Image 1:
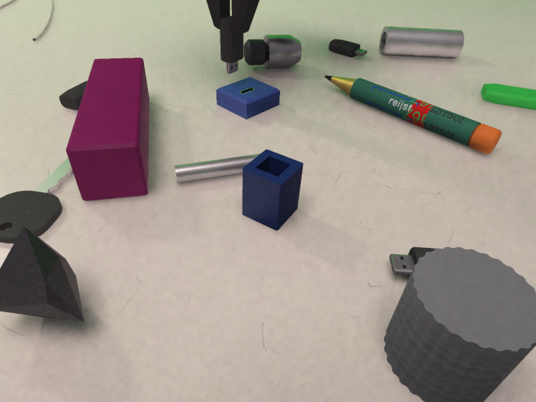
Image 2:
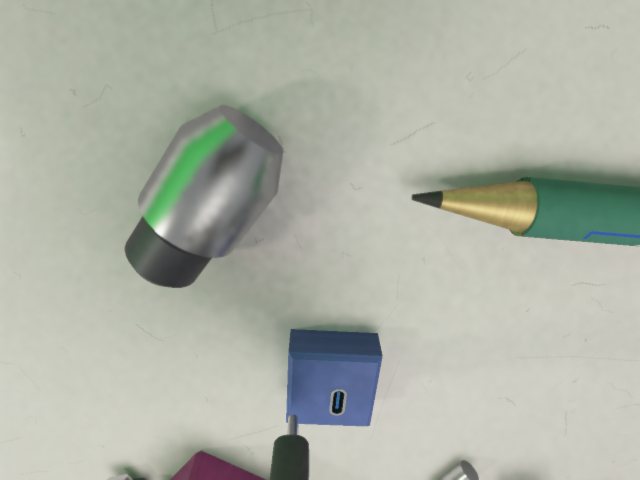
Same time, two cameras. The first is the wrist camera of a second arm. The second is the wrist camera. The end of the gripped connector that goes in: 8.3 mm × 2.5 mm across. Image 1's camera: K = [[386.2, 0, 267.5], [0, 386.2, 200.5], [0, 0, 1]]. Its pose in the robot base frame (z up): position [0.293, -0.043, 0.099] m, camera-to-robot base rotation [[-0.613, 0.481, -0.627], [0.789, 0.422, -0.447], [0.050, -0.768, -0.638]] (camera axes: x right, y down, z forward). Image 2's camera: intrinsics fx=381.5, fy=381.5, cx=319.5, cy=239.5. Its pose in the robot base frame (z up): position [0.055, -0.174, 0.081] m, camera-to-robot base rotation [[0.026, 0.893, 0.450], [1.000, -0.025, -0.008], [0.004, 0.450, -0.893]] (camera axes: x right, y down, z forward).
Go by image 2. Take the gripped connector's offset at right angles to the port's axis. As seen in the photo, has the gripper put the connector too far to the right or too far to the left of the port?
It has put it too far to the left.

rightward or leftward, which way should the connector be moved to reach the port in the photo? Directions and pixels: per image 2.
rightward

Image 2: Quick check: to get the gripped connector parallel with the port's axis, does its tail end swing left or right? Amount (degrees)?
0 degrees

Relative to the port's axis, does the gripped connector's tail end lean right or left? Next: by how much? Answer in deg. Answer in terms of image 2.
0 degrees

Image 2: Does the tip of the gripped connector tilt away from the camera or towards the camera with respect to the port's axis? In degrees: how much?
0 degrees

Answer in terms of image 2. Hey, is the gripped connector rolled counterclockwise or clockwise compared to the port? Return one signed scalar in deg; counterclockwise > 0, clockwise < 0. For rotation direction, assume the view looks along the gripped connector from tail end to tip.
4
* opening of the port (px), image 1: (247, 90)
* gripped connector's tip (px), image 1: (232, 71)
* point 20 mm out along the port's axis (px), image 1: (247, 53)
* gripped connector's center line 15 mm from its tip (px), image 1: (232, 43)
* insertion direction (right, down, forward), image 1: [-0.05, 0.77, 0.64]
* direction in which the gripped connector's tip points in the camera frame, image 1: [-0.05, 0.77, 0.64]
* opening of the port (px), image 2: (337, 402)
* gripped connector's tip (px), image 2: (293, 425)
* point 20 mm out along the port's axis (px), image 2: (342, 477)
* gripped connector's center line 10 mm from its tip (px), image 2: (291, 464)
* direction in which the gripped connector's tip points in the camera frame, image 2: [0.00, -0.45, 0.89]
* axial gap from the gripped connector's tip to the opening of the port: 7 mm
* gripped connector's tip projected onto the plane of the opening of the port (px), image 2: (295, 401)
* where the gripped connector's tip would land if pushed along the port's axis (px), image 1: (232, 84)
